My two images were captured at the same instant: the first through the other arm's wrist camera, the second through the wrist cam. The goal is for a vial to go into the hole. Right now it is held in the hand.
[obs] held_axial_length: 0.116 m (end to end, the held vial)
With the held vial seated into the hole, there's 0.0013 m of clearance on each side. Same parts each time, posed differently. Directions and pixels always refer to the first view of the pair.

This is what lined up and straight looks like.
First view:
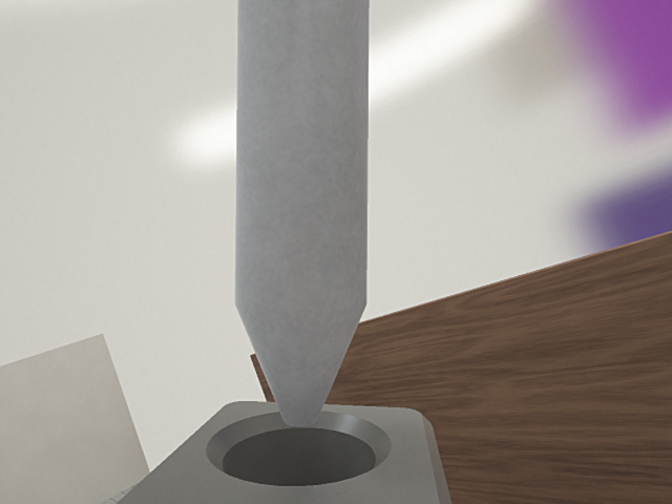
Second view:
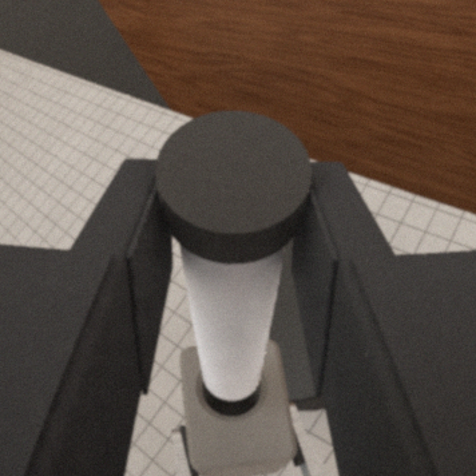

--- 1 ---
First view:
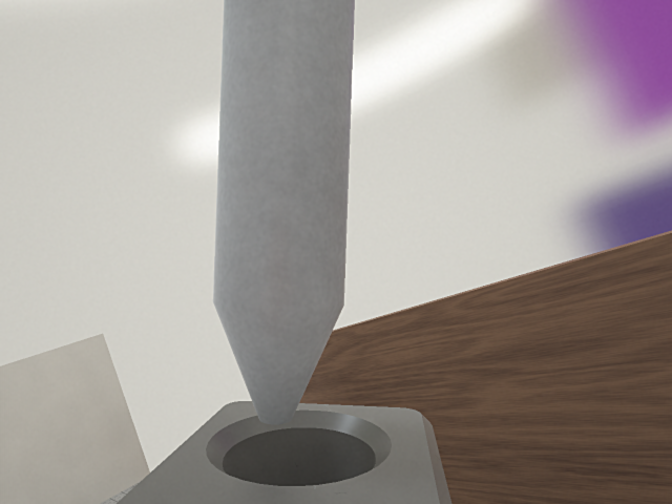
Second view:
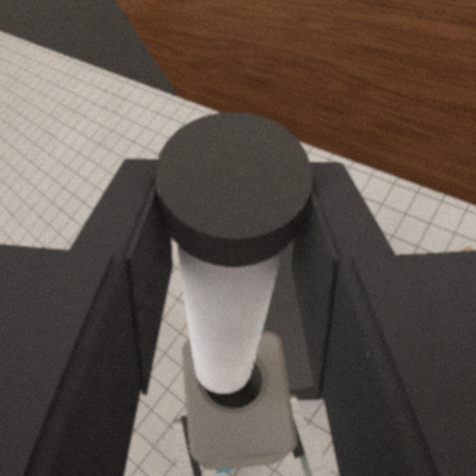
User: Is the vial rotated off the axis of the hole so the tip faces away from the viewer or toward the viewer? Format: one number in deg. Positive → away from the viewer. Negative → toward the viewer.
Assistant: 0
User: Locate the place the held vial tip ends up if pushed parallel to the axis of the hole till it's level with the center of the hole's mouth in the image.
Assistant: (275,438)

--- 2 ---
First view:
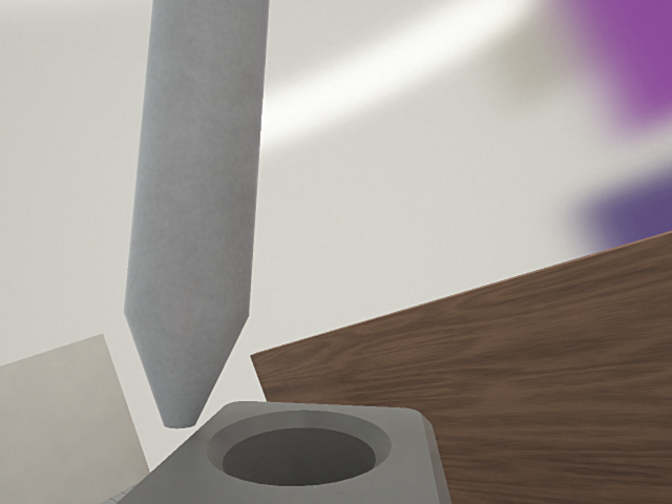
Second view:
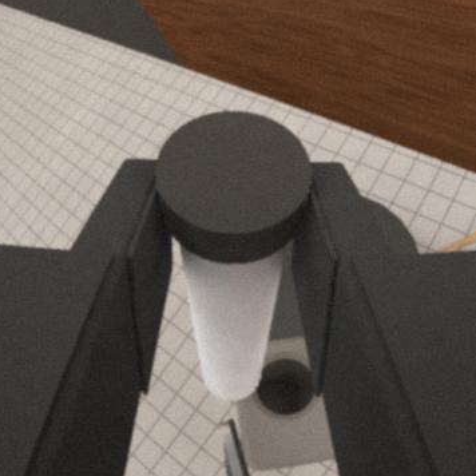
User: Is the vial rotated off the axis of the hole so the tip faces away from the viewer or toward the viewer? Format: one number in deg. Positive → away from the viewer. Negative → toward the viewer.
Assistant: -5
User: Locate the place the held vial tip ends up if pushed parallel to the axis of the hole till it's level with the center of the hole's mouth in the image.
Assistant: (179,427)

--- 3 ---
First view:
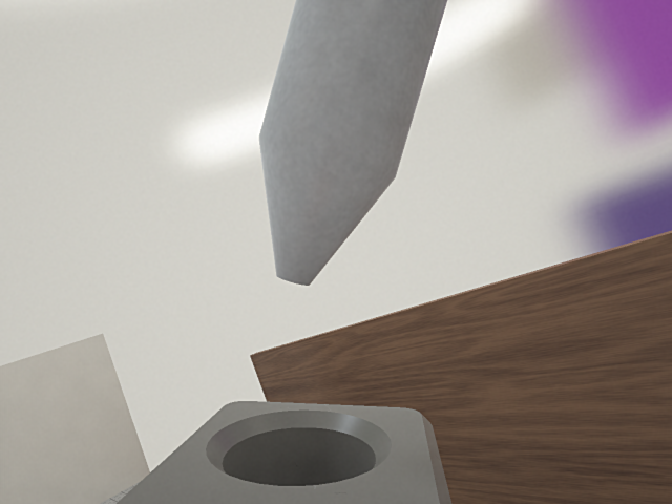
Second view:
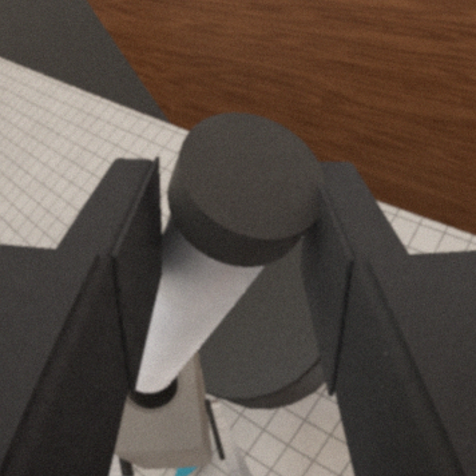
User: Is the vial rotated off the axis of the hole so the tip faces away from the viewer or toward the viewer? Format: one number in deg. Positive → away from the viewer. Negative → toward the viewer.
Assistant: 6
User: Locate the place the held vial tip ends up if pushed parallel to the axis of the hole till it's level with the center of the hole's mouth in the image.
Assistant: (291,451)

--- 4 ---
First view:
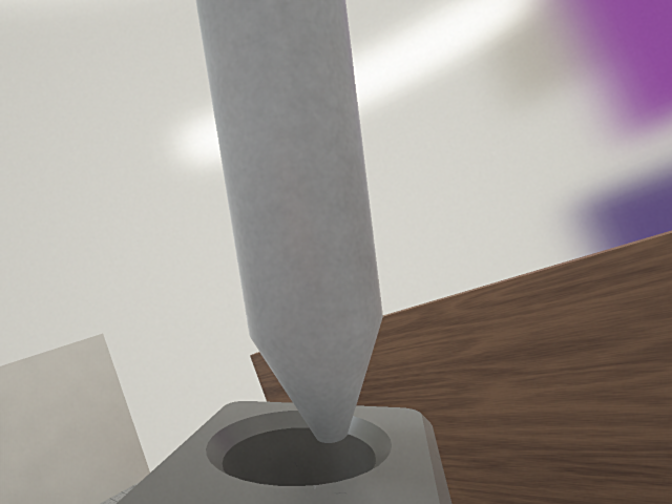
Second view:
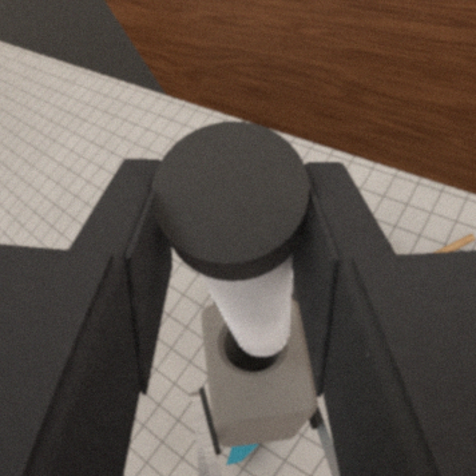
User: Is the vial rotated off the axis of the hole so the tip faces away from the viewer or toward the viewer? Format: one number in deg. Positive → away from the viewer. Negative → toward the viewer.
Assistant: 8
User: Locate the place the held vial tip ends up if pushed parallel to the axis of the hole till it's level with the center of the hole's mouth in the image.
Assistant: (331,438)

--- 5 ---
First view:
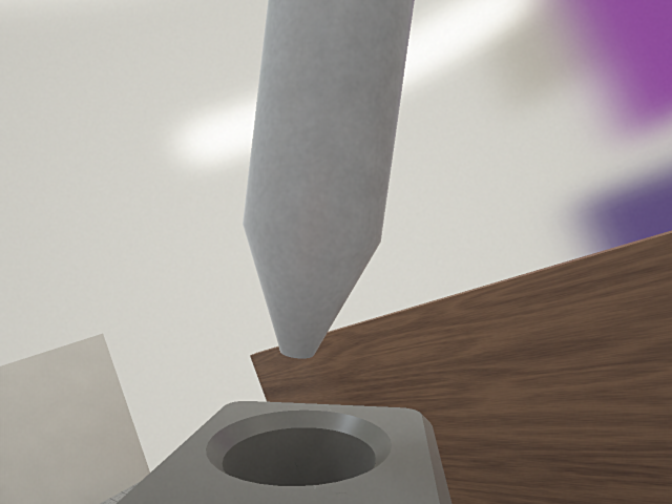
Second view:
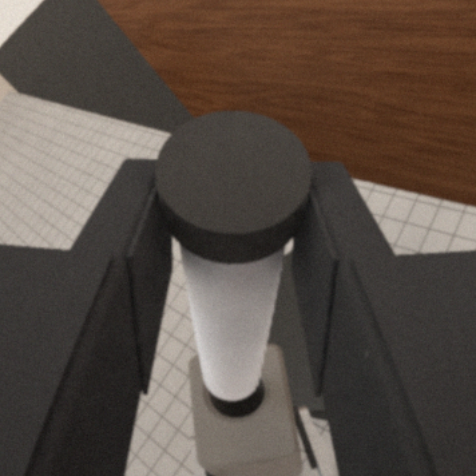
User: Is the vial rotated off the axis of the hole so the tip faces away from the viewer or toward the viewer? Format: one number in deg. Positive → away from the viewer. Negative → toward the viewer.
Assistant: 6
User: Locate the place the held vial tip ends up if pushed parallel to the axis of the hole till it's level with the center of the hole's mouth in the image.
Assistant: (296,446)
